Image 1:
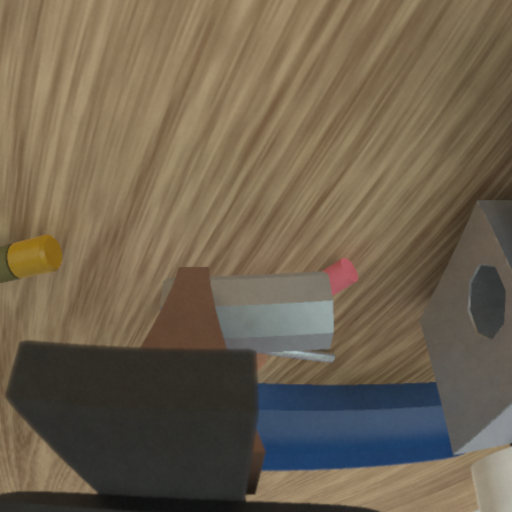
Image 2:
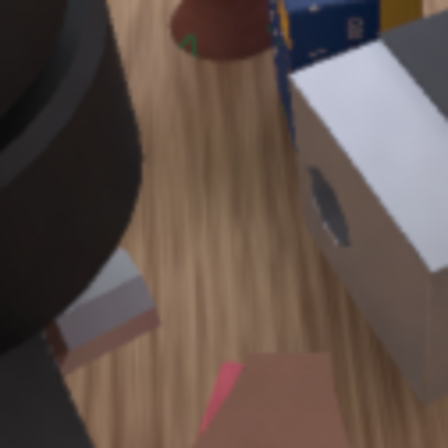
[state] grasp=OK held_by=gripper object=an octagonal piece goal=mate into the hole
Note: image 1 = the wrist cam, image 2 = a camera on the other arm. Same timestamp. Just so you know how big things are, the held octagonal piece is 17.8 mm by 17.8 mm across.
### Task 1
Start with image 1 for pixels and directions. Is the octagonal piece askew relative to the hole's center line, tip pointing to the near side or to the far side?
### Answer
near side
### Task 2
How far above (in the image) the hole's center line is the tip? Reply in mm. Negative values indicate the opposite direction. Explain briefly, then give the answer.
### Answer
Tip at (327, 309), hole at (485, 301)
Gap along the axis ≈ 44.3 mm
Pushed straight in, it lands at (487, 299)
Its miss has a component of 2.4 px toward the top of the picture
Scale that way ≈ 3.75 px/mm
Offset = 2.4 / 3.75 = 0.6 mm
Answer: 0.6
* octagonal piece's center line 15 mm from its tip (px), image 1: (264, 312)
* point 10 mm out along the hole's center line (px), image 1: (453, 304)
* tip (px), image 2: (141, 286)
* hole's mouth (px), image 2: (327, 208)
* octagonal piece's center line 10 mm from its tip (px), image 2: (99, 307)
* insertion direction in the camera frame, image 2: [0.87, -0.42, 0.25]
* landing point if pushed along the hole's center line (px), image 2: (325, 204)
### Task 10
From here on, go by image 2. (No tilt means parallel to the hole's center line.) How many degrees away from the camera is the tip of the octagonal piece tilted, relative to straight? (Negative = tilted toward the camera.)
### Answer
2°
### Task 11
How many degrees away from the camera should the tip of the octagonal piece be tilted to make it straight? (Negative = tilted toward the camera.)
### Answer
-2°
